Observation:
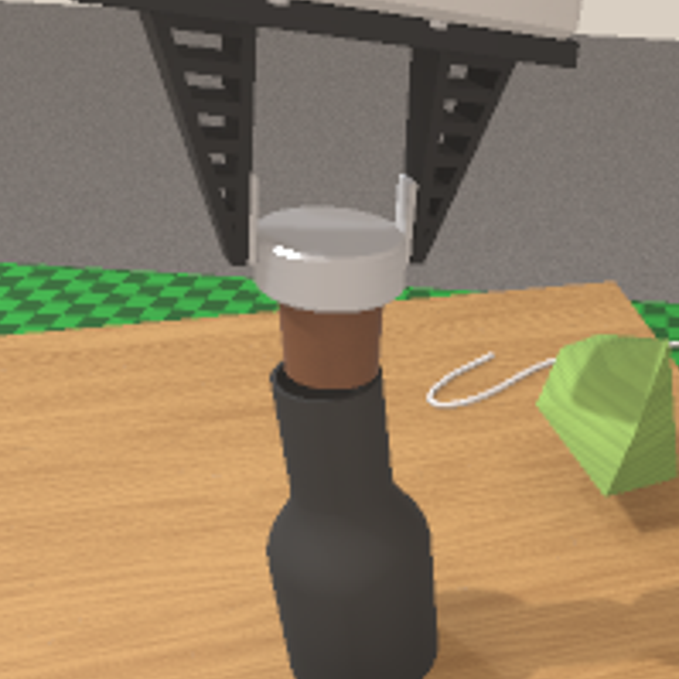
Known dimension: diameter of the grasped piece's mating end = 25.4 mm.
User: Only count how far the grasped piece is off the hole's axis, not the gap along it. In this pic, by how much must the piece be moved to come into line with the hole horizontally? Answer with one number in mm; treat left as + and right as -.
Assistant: +1.6 mm
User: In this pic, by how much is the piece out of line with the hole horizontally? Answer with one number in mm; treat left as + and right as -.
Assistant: -1.6 mm
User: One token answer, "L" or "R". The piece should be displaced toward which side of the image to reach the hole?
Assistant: L
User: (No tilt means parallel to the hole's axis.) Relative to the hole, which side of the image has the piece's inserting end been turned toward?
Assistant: Left
